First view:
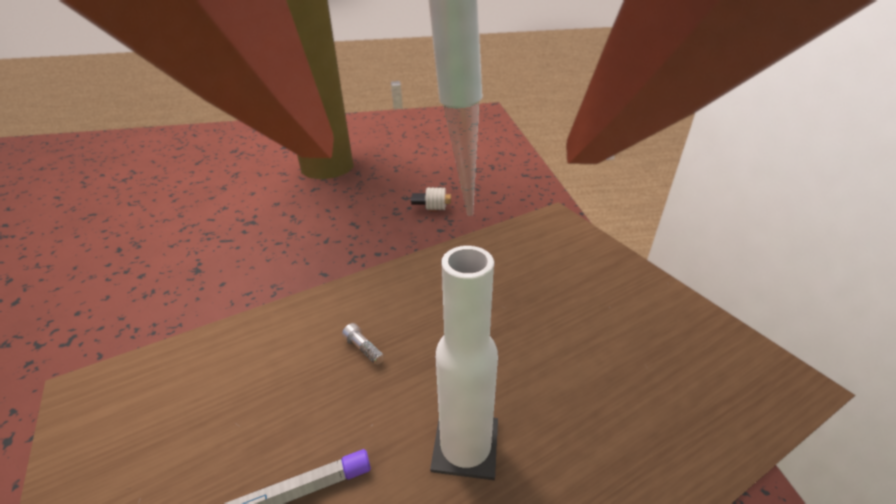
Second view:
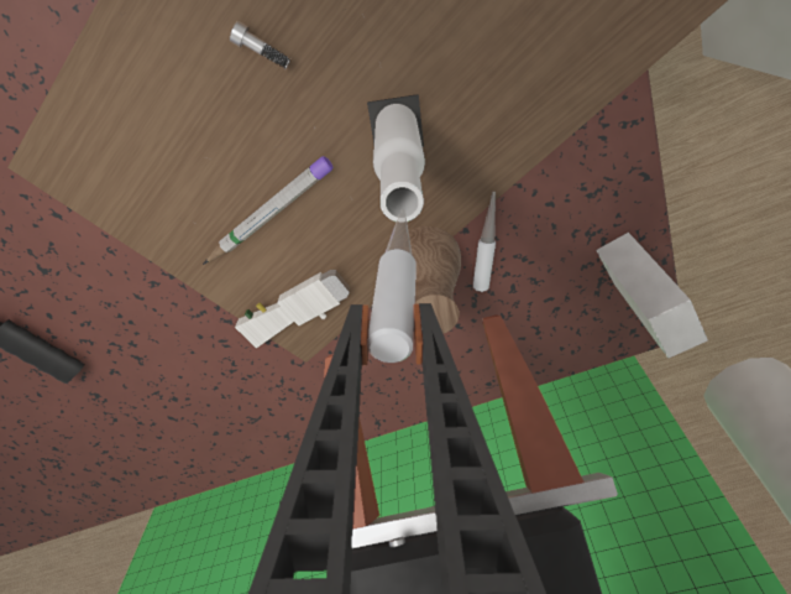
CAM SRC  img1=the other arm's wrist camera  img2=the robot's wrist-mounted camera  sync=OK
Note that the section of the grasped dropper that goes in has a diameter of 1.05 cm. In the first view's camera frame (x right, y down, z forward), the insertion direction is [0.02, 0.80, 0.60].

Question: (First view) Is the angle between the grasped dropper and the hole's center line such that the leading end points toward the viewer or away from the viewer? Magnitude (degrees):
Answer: Away, 1 degree
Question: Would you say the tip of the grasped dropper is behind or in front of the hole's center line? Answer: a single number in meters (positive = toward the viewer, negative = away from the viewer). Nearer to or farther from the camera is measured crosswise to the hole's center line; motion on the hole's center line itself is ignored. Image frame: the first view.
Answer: -0.004
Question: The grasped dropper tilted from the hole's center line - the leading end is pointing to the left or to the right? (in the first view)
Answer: Right
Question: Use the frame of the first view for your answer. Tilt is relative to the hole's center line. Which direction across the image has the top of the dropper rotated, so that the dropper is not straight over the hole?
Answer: Left
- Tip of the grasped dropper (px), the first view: (470, 214)
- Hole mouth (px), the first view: (467, 260)
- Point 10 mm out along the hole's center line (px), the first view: (468, 238)
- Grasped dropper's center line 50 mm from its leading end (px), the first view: (457, 58)
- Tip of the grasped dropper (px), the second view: (402, 212)
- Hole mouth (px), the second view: (401, 202)
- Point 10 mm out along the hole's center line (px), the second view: (402, 212)
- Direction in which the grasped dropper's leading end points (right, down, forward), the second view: [0.06, -0.59, 0.80]
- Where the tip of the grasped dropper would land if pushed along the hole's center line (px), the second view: (401, 194)
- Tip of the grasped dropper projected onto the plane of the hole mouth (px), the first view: (469, 254)
